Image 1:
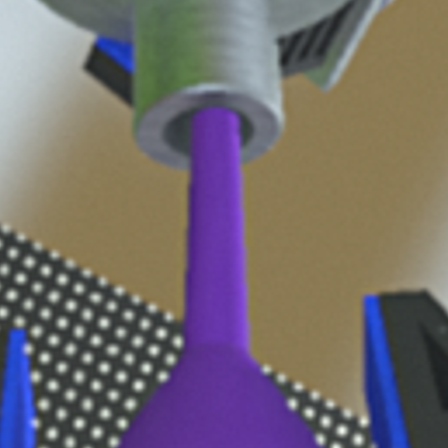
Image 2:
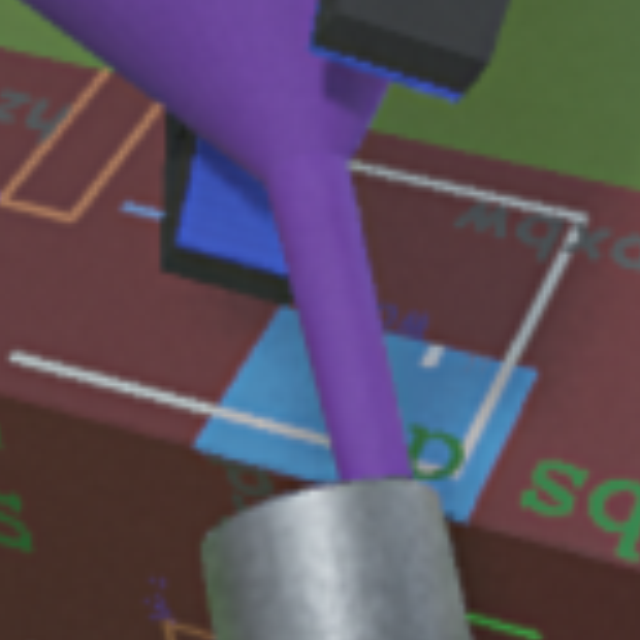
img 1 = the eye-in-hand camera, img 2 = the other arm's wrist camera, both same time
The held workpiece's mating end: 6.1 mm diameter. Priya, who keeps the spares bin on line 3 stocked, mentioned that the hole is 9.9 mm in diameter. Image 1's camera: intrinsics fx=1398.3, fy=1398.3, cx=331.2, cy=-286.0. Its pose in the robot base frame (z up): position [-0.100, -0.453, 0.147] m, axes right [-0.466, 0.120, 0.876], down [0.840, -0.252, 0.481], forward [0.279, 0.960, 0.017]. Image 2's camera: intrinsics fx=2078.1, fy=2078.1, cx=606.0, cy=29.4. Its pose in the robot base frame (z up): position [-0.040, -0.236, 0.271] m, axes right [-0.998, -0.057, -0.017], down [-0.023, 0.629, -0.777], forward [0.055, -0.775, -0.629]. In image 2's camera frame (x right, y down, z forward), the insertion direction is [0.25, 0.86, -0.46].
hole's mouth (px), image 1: (208, 132)
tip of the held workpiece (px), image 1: (214, 121)
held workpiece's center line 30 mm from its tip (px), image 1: (215, 419)
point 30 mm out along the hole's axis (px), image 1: (217, 422)
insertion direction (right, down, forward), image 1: [-0.09, -0.65, 0.75]
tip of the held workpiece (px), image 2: (378, 489)
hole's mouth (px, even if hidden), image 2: (320, 519)
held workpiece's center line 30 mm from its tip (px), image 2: (291, 108)
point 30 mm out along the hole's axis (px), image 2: (244, 125)
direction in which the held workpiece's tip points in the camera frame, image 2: [0.27, 0.84, -0.47]
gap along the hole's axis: 1 mm
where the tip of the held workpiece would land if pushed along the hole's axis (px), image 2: (382, 509)
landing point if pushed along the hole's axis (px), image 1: (214, 109)
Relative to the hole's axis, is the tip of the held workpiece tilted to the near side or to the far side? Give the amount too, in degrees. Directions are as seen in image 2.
near side, 1.2°
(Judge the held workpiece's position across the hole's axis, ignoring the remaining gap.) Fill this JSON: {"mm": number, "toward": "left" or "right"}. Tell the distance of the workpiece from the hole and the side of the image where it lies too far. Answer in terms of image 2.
{"mm": 4, "toward": "right"}
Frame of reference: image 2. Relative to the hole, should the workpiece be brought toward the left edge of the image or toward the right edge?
It should be brought toward the left edge.
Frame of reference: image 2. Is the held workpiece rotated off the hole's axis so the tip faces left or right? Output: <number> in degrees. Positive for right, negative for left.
1.1
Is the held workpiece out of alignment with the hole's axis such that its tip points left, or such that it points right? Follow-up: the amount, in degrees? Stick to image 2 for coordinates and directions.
right, 1.1°
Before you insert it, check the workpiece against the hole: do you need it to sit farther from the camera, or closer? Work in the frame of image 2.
Closer
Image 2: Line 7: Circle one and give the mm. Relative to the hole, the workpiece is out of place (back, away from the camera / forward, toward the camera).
Back, away from the camera, 1 mm
